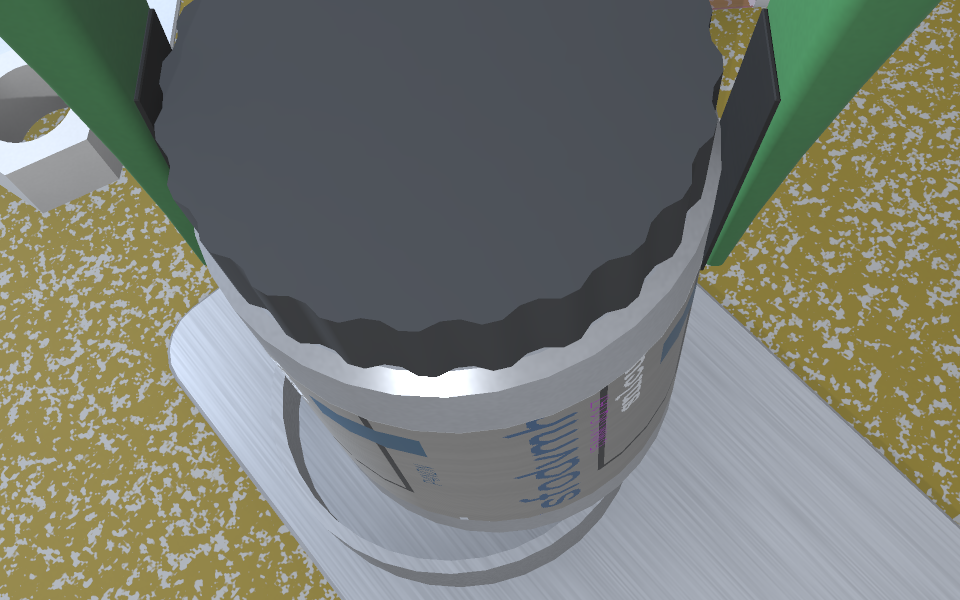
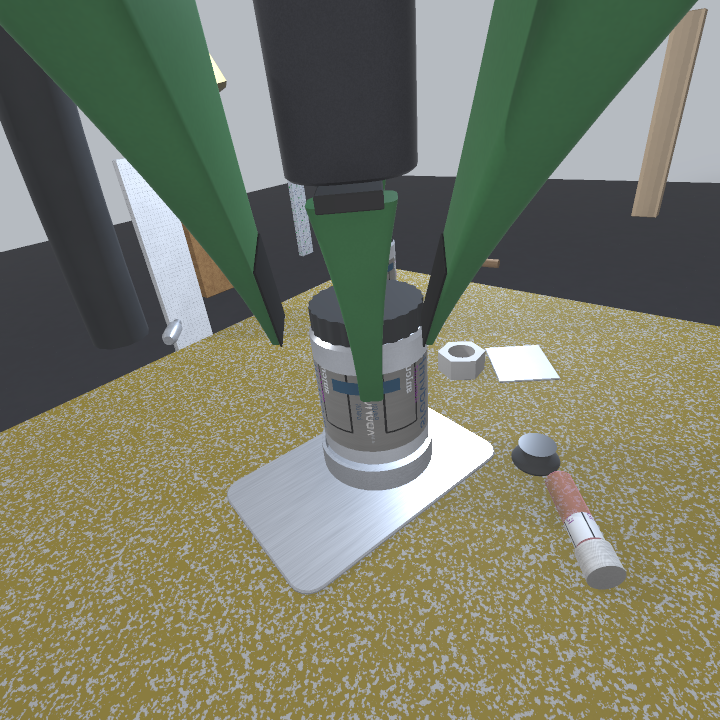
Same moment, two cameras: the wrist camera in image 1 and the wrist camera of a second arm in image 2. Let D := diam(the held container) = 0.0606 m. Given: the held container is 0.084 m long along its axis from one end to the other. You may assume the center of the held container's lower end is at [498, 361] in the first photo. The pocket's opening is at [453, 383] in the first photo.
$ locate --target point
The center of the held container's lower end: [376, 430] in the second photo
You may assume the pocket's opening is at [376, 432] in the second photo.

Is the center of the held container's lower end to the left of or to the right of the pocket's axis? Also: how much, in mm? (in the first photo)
Right, 8.9 mm
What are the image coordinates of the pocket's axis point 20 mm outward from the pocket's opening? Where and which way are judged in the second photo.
[373, 405]
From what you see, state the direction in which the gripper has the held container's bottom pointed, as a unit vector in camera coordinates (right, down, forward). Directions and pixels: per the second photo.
[0.09, 0.86, 0.50]
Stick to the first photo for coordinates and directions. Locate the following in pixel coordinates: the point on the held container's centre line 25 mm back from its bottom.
[485, 303]
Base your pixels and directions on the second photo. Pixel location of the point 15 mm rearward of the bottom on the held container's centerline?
[375, 410]
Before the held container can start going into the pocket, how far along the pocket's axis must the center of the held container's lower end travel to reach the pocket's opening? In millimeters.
8.3 mm
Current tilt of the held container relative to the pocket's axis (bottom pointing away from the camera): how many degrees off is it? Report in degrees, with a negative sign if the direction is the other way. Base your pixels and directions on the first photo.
0
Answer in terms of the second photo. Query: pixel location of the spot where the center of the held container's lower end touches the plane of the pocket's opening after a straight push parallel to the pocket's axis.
[377, 441]
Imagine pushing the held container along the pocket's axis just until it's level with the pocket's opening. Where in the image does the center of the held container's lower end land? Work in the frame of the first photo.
[502, 377]
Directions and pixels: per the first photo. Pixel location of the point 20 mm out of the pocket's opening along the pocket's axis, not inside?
[438, 343]
